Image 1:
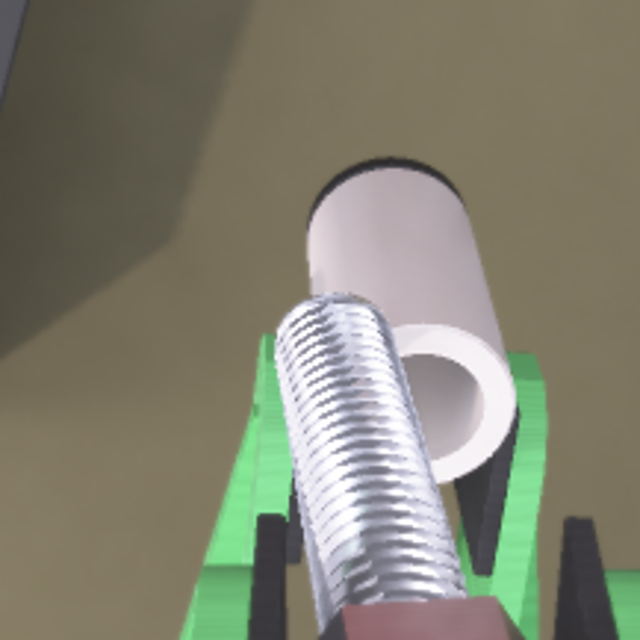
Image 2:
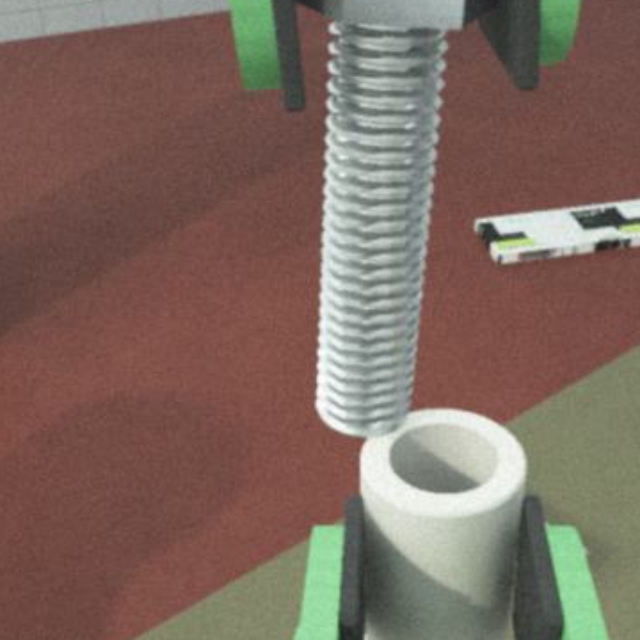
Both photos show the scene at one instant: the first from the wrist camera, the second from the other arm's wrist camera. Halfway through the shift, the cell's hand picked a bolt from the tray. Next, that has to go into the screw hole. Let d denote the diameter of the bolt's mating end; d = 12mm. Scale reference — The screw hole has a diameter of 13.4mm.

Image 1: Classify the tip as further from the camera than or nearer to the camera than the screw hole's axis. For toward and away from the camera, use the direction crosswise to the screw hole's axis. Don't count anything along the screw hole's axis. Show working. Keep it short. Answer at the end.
Image 1: tip at (333, 341), screw hole at (419, 409)
Image 2: tip at (363, 410), screw hole at (443, 457)
Let g be the gap along the axis, d the offset away from image 1's camera, and s the offset to the right in image 1
s ≈ -7.6 mm
In image 1 it looks -8.0 mm out along the axis: 0.57 g + 0.82 d + 0.03 s = -8.0
In image 2 it looks 5.3 mm out along the axis: 0.77 g - 0.61 d + 0.2 s = 5.3
Solving: g = 0.9 mm, d = -10.1 mm
Final answer: Nearer

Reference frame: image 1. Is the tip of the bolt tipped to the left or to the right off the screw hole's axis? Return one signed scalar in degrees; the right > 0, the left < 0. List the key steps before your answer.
Tip at (333, 341)
30 mm back along its center line: (375, 529)
If it were straight, that would be at (352, 532)
The difference has a component of 23.2 px to the right
At about 12.11 px/mm, that's 23.2 / 12.11 = 1.9 mm
Its tail end leans asin(1.9 / 30) = 4° that way, so its tip points to the left
Final answer: -4

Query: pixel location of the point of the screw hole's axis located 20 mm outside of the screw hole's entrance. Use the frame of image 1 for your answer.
(441, 532)

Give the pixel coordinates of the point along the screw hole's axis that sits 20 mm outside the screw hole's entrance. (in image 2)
(450, 315)

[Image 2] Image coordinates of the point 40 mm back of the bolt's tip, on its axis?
(384, 100)

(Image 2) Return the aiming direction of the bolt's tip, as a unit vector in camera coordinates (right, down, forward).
[-0.07, 0.82, 0.56]

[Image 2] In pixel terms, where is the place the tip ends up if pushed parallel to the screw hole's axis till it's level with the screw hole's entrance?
(363, 416)

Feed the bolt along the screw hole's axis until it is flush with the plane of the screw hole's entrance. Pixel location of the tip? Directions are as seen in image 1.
(332, 336)

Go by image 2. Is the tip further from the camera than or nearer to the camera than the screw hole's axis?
Further

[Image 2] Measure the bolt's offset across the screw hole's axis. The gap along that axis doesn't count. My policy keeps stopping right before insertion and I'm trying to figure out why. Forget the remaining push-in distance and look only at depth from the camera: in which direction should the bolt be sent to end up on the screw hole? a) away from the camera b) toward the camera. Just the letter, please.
b

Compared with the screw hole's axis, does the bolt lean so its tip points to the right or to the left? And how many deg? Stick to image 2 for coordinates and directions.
Left, 4 degrees
